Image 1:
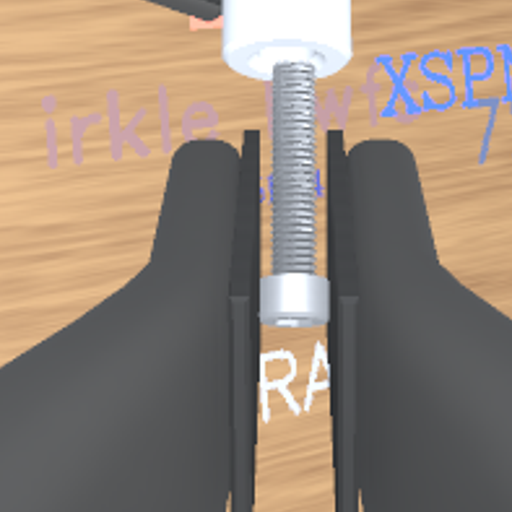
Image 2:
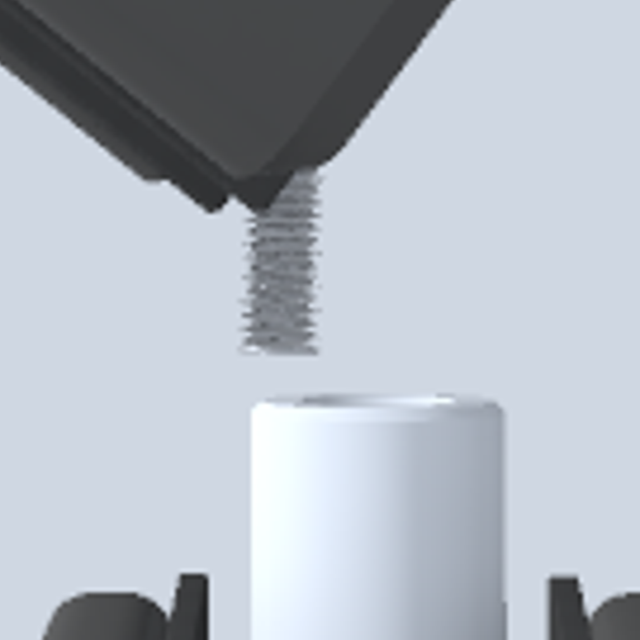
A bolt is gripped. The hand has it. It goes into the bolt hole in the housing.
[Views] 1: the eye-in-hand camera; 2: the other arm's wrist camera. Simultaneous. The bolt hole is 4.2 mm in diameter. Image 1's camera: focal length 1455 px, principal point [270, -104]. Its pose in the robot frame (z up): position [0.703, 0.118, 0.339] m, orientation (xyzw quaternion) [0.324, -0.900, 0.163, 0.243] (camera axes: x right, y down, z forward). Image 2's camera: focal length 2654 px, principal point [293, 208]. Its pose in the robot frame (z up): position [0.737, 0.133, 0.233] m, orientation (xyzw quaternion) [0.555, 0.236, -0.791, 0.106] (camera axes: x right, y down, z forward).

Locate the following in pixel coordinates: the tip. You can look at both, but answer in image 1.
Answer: [293, 66]
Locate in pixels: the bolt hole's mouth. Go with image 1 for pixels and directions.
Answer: [286, 61]
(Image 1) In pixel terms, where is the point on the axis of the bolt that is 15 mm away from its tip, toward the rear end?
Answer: [293, 295]
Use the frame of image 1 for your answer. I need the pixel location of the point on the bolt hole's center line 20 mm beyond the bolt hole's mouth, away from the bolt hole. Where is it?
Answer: [287, 359]
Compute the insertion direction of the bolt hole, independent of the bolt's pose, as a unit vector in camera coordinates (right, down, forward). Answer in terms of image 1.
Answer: [0.00, -0.89, 0.46]
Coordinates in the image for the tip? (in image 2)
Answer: [278, 353]
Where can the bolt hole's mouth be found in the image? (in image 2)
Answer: [377, 400]
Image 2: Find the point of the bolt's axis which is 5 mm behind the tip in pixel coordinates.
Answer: [283, 211]
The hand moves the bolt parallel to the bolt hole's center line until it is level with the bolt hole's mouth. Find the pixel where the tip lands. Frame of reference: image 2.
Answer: [278, 402]
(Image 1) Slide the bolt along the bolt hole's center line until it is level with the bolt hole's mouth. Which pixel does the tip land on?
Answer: [293, 42]
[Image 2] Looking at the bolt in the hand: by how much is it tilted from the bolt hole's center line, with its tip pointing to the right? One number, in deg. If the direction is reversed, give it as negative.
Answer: -2
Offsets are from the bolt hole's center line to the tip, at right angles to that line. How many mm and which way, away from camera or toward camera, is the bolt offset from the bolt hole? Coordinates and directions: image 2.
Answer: 0.7 mm toward the camera.
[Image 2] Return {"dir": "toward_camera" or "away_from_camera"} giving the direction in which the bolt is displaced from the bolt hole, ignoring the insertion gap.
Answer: {"dir": "toward_camera"}
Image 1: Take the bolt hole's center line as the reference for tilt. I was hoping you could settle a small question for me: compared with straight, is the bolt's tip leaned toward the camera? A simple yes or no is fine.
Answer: Yes
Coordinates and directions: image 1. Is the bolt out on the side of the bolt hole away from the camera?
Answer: No
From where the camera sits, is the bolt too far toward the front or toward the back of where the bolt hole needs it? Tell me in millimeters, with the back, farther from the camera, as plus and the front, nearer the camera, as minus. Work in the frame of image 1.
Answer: -3.5 mm
